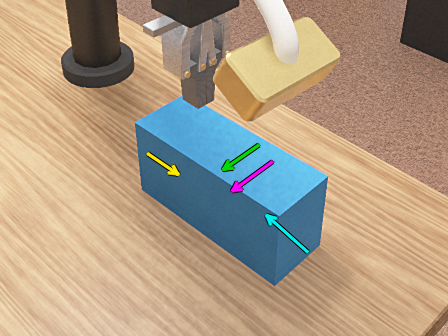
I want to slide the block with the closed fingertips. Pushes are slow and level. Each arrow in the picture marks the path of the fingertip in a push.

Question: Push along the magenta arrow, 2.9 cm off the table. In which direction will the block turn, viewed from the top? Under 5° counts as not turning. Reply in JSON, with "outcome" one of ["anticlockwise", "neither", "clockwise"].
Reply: {"outcome": "neither"}
